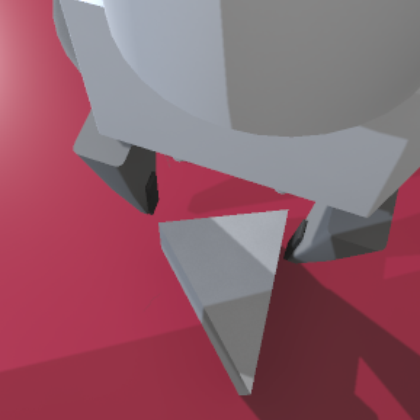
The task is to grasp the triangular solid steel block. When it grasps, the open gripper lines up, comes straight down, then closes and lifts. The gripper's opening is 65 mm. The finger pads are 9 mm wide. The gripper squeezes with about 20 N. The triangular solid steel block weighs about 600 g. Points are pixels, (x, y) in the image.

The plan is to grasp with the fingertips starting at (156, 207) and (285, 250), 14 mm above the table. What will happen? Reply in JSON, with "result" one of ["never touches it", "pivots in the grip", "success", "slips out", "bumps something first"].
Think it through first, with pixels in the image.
Way in: clear.
The fingers overlap it by 23 mm from their tips.
They meet a corner or a slope.
That's too steep for friction to hold.
Answer: {"result": "slips out"}
